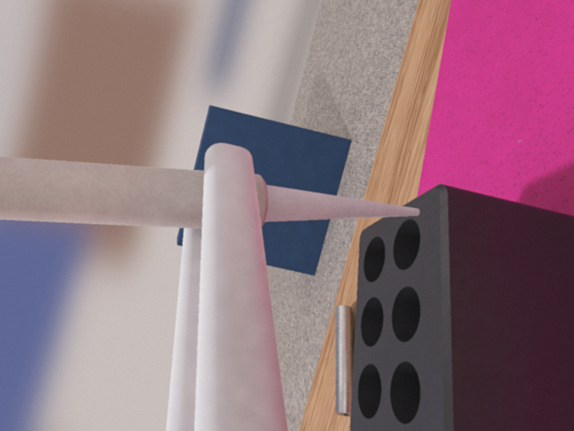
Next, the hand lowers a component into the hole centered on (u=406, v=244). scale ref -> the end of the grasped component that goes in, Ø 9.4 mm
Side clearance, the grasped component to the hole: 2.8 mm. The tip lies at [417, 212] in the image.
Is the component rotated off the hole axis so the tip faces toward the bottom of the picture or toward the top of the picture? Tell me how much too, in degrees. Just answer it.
up, 9°
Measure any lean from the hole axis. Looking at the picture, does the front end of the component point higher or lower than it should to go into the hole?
higher
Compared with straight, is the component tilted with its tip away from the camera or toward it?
It's tilted with its tip away from the camera.
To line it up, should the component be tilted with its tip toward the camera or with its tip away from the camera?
Tilt it 7° with its tip toward the camera.
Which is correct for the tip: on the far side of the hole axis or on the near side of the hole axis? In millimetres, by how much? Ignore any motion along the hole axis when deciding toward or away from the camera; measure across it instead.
near side, 12.9 mm
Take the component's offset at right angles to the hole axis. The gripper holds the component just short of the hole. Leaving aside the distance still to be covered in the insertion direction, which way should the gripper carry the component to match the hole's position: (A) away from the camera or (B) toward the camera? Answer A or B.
A
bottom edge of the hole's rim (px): [400, 269]
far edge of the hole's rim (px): [394, 240]
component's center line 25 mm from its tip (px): [329, 207]
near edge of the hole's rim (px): [419, 248]
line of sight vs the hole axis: 63°
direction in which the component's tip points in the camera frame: [0.98, 0.07, 0.19]
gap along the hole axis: 5.5 mm
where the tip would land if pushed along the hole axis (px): [437, 216]
